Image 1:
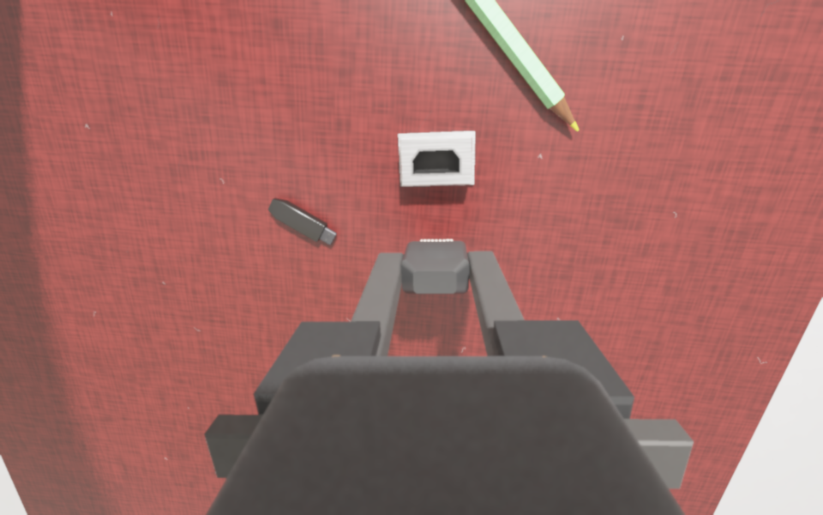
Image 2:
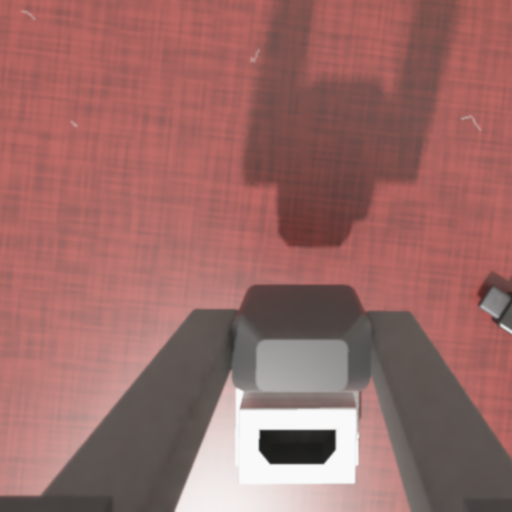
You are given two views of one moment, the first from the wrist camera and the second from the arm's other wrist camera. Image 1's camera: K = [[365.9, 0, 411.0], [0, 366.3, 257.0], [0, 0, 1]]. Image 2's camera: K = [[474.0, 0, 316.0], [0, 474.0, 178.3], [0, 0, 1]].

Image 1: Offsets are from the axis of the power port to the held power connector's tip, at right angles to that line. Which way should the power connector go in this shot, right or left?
It should go left.

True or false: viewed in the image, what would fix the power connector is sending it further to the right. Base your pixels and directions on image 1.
False

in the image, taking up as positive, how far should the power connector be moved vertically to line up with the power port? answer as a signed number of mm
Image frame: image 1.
+42.2 mm
